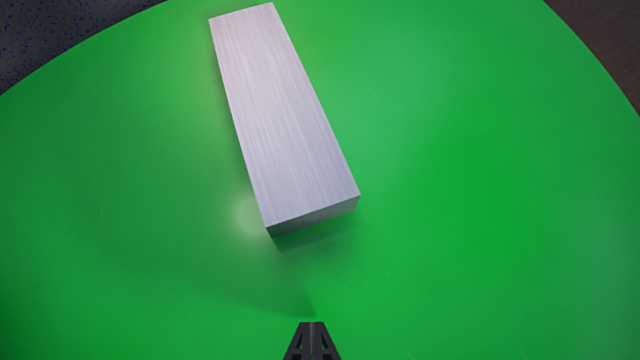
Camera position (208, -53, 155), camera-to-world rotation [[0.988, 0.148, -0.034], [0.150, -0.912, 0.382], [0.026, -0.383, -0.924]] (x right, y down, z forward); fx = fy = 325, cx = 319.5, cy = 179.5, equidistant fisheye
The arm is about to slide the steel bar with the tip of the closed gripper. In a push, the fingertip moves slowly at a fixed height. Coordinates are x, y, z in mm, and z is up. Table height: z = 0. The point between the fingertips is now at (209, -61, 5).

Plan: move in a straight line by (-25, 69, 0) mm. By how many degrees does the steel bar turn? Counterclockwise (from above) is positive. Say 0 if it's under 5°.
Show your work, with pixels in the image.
The push goes from (311, 325) to (284, 177).
In the image, it goes mostly up.
The center of mass is at (269, 98). Projected to the push's height, it's at (271, 105).
The push's line passes through the center of mass.
Pushing up, through the center of mass, slides it with almost no turn.
Answer: 0

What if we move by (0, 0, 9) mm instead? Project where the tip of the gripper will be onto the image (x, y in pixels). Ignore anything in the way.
(311, 326)

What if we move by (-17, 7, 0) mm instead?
(276, 303)
